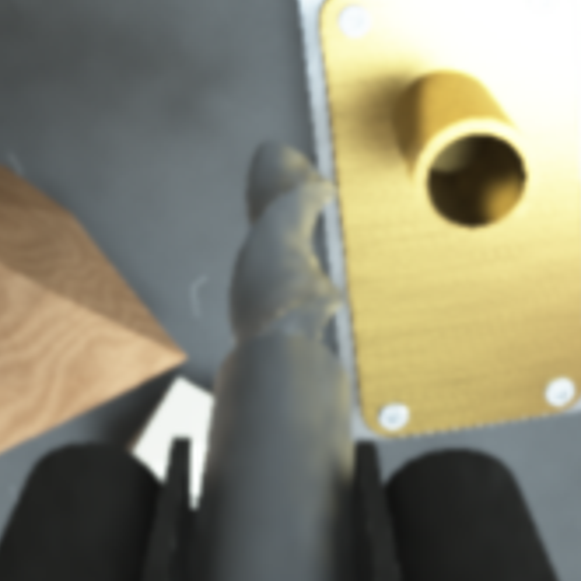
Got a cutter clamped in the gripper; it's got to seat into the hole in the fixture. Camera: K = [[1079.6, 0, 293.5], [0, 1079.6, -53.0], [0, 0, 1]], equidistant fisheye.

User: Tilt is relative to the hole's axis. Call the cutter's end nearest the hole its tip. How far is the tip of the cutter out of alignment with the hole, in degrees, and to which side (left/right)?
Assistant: 2 degrees, right
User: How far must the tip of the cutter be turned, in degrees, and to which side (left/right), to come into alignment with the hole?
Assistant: 2 degrees, left
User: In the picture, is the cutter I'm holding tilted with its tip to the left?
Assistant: No
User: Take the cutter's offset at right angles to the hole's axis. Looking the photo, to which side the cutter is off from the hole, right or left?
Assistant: Left
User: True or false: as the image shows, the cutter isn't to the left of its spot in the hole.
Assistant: False
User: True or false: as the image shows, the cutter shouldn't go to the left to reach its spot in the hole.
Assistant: True
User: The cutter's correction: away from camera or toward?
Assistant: Away from the camera.
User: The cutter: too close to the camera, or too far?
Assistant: Too close
